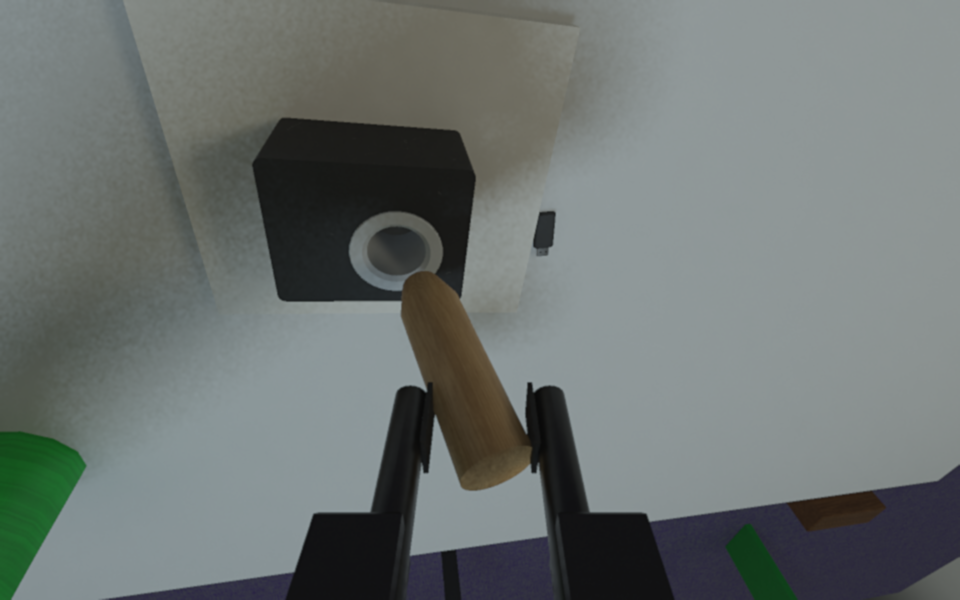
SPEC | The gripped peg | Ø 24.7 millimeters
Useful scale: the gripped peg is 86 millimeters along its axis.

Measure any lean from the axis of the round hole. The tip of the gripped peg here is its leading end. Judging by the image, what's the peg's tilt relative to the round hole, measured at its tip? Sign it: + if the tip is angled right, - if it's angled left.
-13°

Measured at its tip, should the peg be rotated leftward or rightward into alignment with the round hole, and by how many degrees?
Rightward, 13°

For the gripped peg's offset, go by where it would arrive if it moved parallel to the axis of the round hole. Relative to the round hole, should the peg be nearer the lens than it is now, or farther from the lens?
Nearer

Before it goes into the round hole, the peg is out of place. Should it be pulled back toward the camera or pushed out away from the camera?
Pulled back

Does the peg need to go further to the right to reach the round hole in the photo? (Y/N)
N

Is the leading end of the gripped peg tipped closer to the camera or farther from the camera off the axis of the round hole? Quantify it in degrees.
closer, 6°

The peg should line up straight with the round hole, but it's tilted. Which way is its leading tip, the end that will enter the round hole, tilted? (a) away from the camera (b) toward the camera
b

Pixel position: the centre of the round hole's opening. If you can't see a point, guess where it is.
[396, 254]

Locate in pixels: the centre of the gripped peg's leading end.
[420, 285]

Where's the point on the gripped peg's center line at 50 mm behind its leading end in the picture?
[459, 376]

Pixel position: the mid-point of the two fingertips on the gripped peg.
[479, 397]

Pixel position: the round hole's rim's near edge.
[394, 228]

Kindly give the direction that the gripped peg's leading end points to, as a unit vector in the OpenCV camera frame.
[-0.36, -0.67, 0.65]

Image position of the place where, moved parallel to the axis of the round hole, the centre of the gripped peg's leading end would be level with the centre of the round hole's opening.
[418, 263]

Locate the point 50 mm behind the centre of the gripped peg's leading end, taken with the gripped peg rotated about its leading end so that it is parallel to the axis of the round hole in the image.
[428, 372]
